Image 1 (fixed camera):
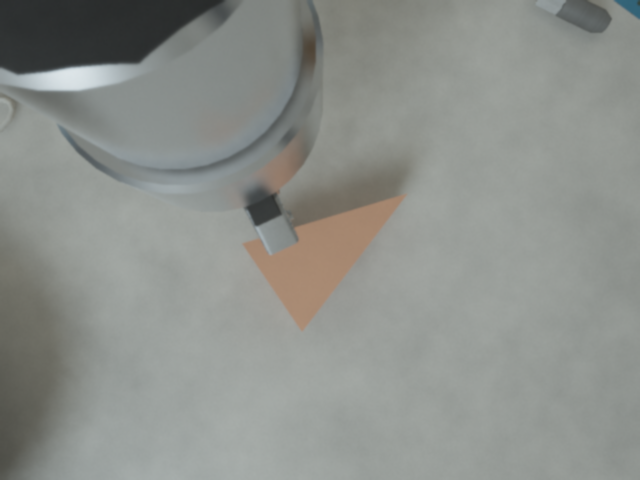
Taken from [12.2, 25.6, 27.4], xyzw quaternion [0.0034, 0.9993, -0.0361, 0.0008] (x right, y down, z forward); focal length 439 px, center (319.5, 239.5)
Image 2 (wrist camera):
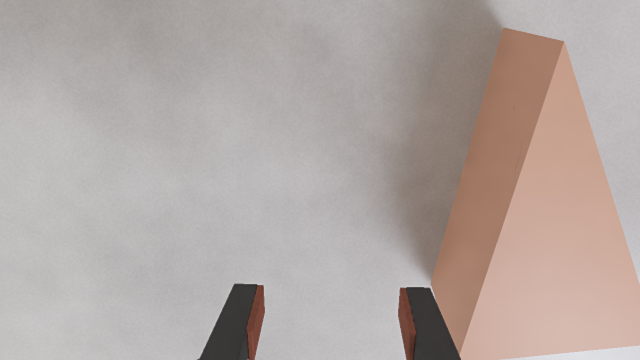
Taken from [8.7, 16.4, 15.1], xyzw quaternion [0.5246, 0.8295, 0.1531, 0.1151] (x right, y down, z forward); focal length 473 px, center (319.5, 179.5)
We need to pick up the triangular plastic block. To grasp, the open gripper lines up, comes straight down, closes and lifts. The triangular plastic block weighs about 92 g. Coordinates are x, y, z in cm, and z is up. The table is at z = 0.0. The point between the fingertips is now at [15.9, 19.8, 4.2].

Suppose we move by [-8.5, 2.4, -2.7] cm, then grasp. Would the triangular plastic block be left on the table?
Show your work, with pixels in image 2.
Open fingertips: [478, 38] and [615, 39]
Their height above the table: 1.5 cm
Way in: clear.
The fingers overlap it by 2.6 cm from their tips.
Width at the pads: 0.3 cm
Once gripped, the pads press on it about 20° from head-on.
Weight: about 92 g
Center of mass: [528, 231], 5.5 cm horizontally from the middle of where it's gripped
The pads can hold that.
Answer: No

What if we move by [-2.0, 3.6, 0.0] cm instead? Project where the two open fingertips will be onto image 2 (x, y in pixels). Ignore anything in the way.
[415, 291] and [553, 293]

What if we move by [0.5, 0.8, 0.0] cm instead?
[284, 323] and [415, 326]

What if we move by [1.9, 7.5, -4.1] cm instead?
[436, 341] and [531, 343]
